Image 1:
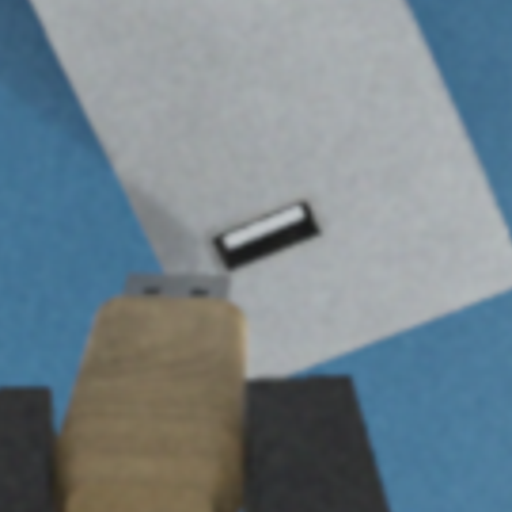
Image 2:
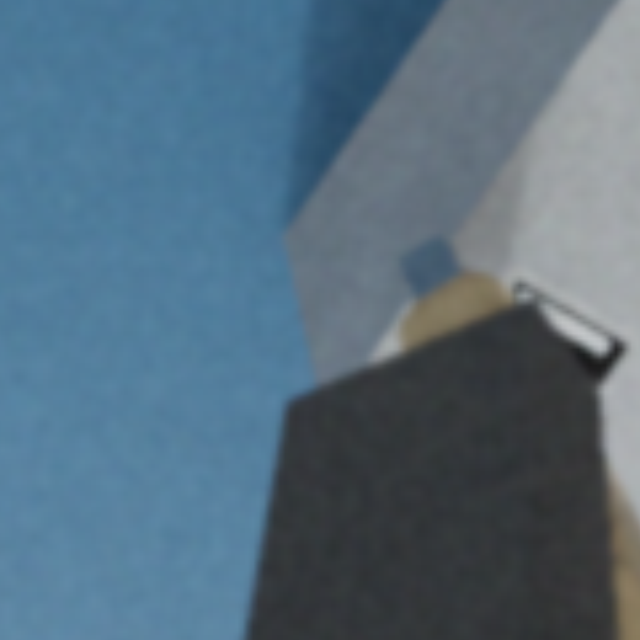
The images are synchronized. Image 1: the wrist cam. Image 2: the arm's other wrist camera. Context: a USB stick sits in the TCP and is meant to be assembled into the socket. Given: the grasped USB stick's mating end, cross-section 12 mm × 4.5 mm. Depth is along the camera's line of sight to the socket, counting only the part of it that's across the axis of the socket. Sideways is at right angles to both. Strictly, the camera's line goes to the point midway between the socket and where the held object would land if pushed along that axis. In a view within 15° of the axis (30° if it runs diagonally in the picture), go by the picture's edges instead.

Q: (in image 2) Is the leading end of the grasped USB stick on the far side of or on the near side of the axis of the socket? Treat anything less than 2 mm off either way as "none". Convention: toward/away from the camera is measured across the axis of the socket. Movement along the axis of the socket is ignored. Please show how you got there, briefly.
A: Image 2: tip at (455, 299), socket at (559, 334)
Image 1: tip at (178, 291), socket at (266, 236)
Let g be the gap along the axis, d the offset away from image 2's camera, and s the offset to the right in image 2
s ≈ -6.6 mm
In image 2 it looks -6.5 mm out along the axis: 0.48 g + 0.88 d + 0.04 s = -6.5
In image 1 it looks -9.5 mm across the axis (right is positive): 1.0 d + 0.03 s = -9.5
Solving: g = 4.1 mm, d = -9.3 mm
So: near side
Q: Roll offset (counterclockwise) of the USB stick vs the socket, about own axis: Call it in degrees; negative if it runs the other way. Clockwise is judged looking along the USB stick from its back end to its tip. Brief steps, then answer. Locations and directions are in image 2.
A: Across its tip, its midline runs from (432, 314) to (479, 284)
Matched to the socket, that would run from (440, 321) to (471, 277)
So it's rolled about 25° clockwise
So: -25
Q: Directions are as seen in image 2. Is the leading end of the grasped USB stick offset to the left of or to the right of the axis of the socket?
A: left
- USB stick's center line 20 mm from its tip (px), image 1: (165, 369)
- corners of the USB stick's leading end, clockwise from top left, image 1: (127, 271), (230, 273), (230, 310), (127, 308)
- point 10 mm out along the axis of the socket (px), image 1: (263, 269)
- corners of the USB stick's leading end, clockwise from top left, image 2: (395, 258), (443, 228), (513, 339), (467, 368)
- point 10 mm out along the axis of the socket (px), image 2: (587, 388)
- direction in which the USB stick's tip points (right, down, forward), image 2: [-0.24, -0.23, 0.94]
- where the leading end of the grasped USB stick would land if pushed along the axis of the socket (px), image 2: (447, 279)
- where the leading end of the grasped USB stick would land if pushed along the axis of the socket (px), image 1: (182, 277)
